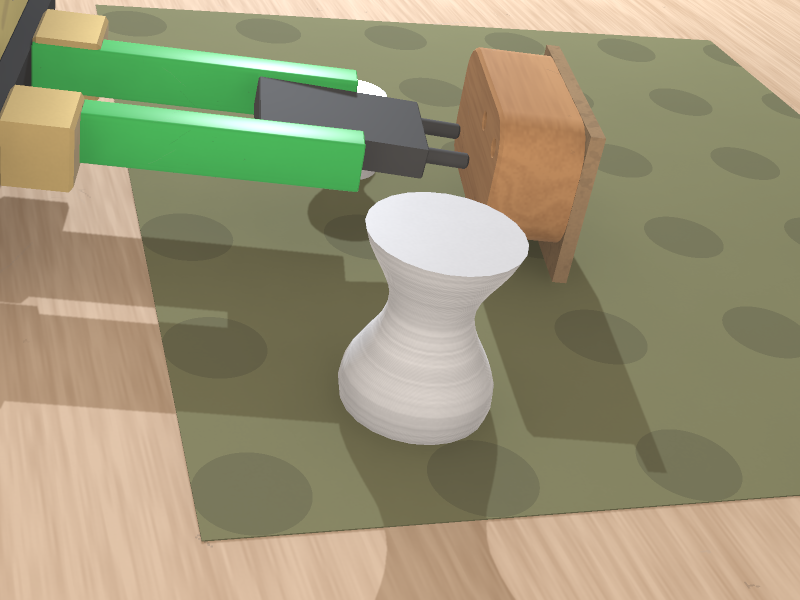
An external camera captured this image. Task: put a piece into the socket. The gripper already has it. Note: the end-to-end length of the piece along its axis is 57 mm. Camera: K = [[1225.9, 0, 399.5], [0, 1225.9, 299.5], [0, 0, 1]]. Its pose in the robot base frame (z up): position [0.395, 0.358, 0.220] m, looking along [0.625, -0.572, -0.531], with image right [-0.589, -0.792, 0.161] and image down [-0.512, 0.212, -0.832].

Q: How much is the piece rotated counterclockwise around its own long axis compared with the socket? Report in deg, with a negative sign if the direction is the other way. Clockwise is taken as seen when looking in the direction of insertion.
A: -2
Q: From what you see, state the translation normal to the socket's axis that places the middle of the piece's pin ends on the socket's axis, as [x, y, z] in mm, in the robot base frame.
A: [-2.5, 1.5, 5.9]
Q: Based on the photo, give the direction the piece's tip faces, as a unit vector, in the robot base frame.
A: [-0.50, -0.86, -0.06]
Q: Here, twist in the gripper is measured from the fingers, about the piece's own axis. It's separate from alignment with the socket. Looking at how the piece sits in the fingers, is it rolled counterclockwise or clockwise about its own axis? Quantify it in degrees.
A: Clockwise, 1 degree
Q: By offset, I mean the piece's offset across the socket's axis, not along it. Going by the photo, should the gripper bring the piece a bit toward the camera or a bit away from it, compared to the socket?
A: A bit toward the camera, 5.1 mm.
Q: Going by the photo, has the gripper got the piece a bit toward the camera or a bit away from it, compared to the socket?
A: A bit away from the camera, 5.1 mm.
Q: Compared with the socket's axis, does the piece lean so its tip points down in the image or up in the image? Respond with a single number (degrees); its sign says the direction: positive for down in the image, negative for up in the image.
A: 2
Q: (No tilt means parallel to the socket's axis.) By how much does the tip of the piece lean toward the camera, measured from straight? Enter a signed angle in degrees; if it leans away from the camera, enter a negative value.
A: -3°
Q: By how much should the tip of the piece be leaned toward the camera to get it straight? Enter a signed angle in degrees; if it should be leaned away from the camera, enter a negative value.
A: 3°
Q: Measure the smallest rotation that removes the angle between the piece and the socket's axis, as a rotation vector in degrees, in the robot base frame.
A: [-3, 2, -2]
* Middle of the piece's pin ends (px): (463, 146)
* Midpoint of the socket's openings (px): (488, 133)
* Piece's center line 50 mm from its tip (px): (282, 117)
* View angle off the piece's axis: 76 degrees
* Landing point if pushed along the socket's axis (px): (483, 148)
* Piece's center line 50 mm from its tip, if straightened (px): (281, 125)
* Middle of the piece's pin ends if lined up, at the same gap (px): (468, 131)
